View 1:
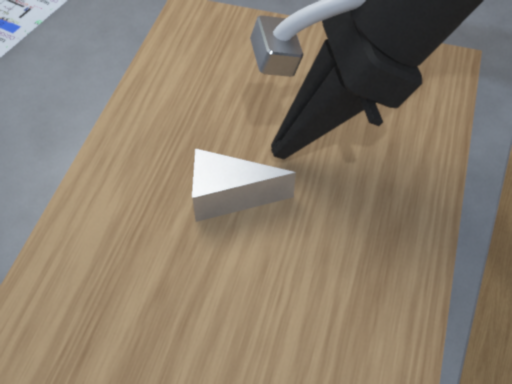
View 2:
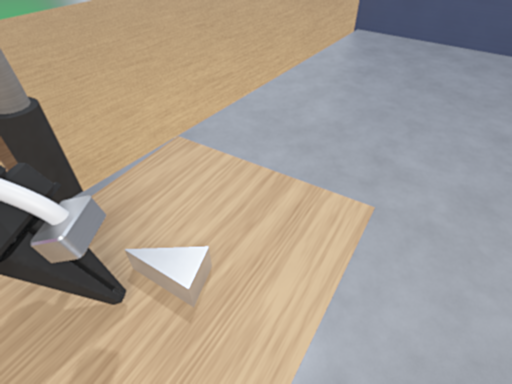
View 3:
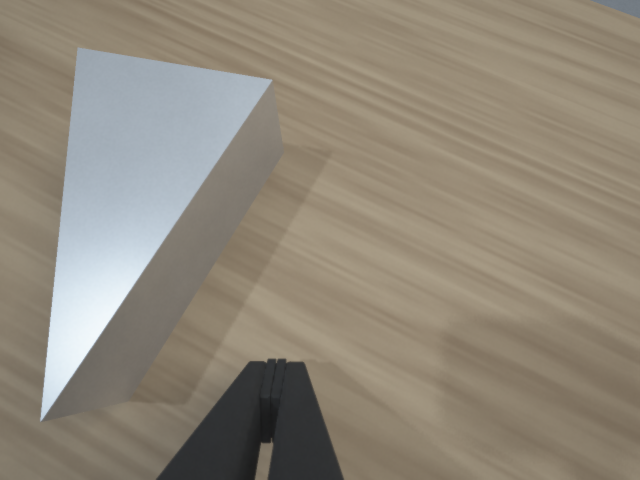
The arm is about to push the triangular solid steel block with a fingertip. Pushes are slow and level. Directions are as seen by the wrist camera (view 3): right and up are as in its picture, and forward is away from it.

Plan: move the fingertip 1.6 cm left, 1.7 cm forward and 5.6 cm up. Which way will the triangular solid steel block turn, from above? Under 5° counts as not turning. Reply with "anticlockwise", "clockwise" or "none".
anticlockwise

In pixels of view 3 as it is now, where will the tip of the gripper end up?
[230, 175]

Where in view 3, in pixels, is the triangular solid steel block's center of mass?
[166, 192]

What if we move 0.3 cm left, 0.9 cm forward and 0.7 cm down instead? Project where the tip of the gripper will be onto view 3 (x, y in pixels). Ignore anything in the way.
[269, 392]
